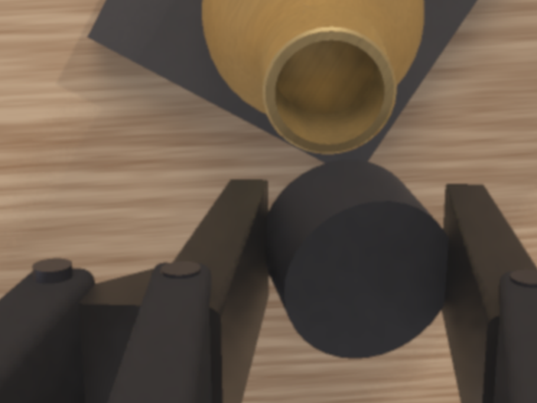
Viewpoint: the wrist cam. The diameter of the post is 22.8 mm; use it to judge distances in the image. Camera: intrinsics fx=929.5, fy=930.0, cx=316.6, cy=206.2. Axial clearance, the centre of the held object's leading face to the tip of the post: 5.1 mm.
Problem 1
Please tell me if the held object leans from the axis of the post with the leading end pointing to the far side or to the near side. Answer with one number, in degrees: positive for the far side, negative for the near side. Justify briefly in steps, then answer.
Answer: Leading end at [339, 234]
10 mm back along its center line: [356, 260]
If it were straight, that would be at [344, 263]
The difference has a component of 0.0 px to the far side
At about 5.13 px/mm, that's 0.0 / 5.13 = 0.0 mm
Its tail end leans asin(0.0 / 10) = 0° that way
Final answer: 0
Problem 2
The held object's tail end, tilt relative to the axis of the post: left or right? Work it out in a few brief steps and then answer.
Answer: Leading end at [339, 234]
10 mm back along its center line: [356, 260]
If it were straight, that would be at [344, 263]
The difference has a component of 12.3 px right
At about 5.99 px/mm, that's 12.3 / 5.99 = 2.1 mm
Its tail end leans asin(2.1 / 10) = 12° that way, so its leading end points left
Final answer: Right
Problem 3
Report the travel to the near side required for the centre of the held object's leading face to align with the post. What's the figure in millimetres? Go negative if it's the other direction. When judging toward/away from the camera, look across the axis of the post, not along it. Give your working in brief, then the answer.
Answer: Leading end at [339, 234], post at [329, 93]
Gap along the axis ≈ 5.1 mm
Pushed straight on, it lands at [337, 220]
Its miss has a component of 126.5 px to the far side
Scale that way ≈ 5.19 px/mm
Offset = 126.5 / 5.19 = 24.4 mm
Final answer: 24.4
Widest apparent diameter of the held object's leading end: 162 px
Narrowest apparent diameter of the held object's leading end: 138 px
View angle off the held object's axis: 31°
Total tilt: 12°
